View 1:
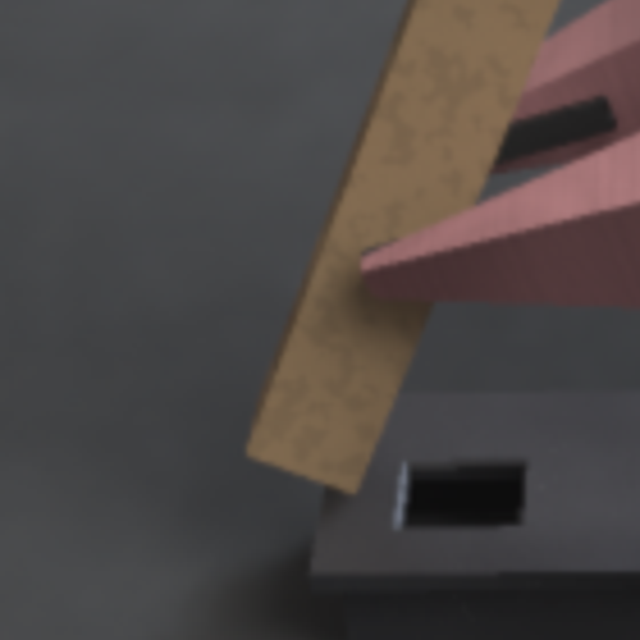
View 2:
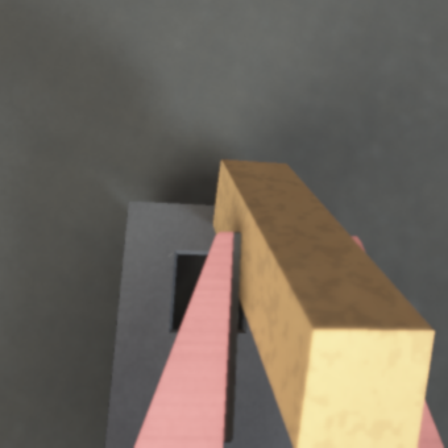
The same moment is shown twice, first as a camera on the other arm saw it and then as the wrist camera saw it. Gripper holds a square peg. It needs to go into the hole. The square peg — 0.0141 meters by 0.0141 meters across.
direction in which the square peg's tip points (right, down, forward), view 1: [-0.40, 0.70, 0.59]

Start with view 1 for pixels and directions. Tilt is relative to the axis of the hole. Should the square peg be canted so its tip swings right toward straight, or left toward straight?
Right

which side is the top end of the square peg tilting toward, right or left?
right
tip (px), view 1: (306, 445)
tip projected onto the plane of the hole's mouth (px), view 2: (247, 195)
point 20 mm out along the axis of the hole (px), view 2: (228, 293)
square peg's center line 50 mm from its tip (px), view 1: (446, 89)

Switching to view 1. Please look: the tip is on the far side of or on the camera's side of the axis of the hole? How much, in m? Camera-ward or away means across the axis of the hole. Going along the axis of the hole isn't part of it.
far side, 0.0091 m

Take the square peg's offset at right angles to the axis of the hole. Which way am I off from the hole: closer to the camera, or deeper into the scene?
Deeper into the scene.
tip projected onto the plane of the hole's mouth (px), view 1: (308, 466)
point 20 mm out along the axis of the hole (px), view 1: (452, 347)
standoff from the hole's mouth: 0.0030 m
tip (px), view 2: (250, 194)
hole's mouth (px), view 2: (210, 291)

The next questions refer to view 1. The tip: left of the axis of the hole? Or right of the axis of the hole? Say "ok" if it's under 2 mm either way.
left

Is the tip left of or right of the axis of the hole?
left
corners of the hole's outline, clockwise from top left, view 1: (407, 463), (522, 462), (518, 523), (399, 525)
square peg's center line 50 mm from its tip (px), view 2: (314, 302)
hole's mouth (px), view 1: (462, 493)
